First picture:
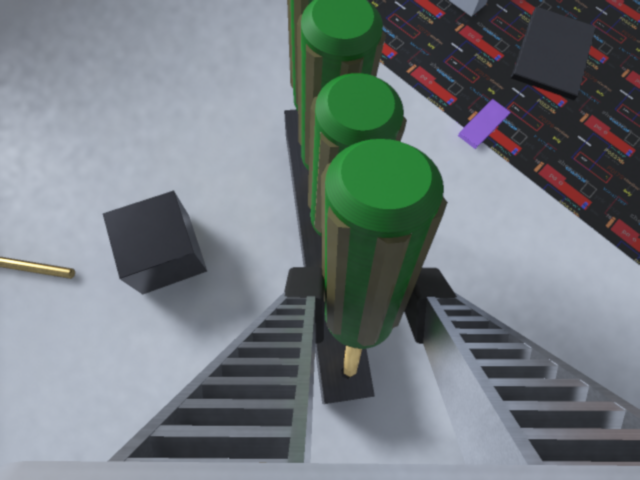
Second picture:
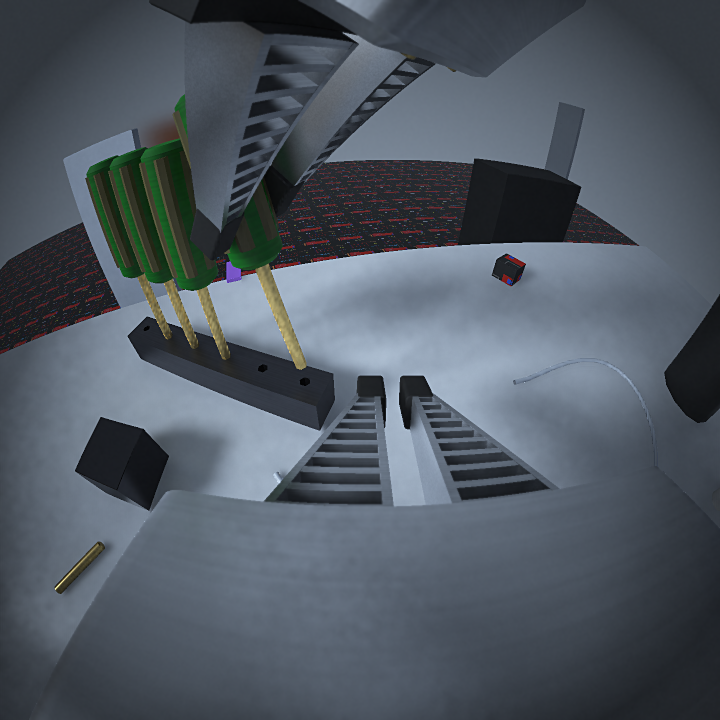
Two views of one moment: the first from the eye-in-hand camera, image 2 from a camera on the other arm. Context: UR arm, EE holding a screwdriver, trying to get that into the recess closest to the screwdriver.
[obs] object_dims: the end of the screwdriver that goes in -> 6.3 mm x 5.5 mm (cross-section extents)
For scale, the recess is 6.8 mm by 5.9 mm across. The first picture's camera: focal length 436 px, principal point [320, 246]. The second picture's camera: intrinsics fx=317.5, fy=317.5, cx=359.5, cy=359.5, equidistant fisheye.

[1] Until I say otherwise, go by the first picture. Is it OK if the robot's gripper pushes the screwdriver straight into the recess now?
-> Not yet. Tilt the screwdriver's rear end 3 degrees right and 11 degrees down in the image, pivoting on its tip. Twist it 9 degrees counterclockwise, as seen from its rear end. Then guide it straight in.
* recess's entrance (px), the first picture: [347, 372]
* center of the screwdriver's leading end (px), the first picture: [349, 370]
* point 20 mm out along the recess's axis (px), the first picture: [351, 369]
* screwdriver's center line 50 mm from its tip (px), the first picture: [356, 334]
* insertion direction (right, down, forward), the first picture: [-0.04, 0.34, 0.94]
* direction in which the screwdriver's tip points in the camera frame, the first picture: [0.01, 0.51, 0.86]
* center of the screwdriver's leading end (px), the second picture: [301, 366]
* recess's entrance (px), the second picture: [304, 381]
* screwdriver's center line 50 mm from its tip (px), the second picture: [270, 290]
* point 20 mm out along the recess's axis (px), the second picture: [300, 358]
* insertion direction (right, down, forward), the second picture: [-0.02, 0.67, 0.74]
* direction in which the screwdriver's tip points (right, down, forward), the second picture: [0.17, 0.70, 0.70]
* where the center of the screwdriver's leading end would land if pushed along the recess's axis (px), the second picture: [304, 381]
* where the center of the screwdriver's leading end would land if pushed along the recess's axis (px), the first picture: [347, 372]
